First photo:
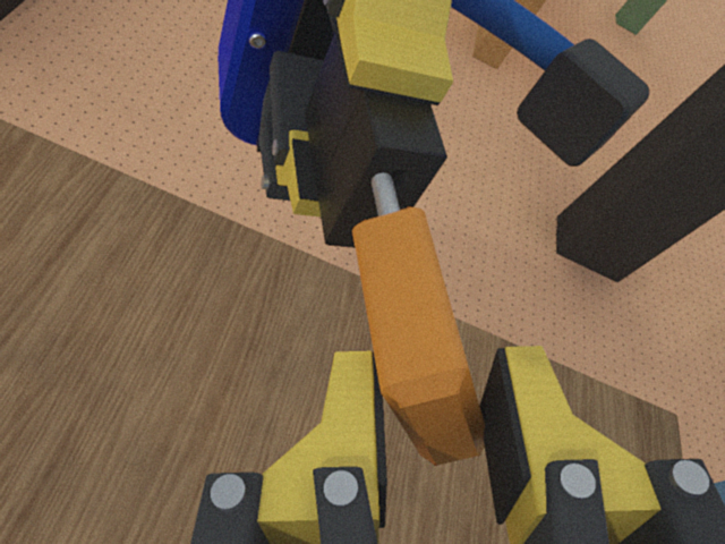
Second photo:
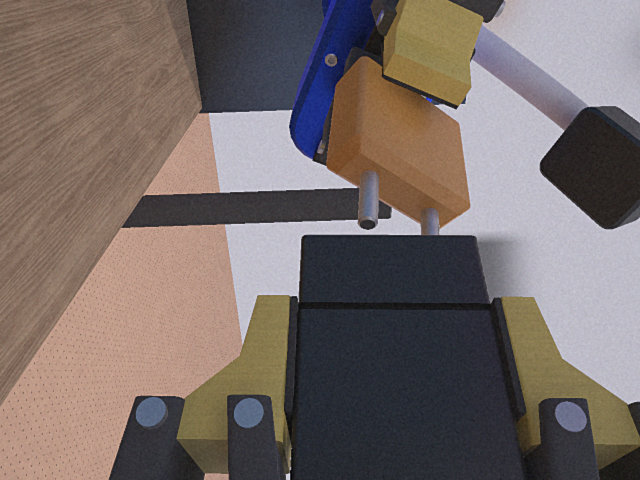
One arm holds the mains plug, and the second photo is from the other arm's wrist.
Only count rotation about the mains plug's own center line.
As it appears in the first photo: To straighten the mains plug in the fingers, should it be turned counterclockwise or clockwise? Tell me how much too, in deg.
Clockwise, 14°
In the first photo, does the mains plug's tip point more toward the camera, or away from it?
Away
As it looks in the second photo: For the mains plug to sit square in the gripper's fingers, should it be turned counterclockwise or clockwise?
Counterclockwise
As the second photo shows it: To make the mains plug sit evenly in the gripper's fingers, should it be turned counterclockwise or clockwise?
Counterclockwise
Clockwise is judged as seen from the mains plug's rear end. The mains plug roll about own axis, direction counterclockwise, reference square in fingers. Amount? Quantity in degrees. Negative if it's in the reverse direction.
+14
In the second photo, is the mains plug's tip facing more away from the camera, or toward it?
Toward
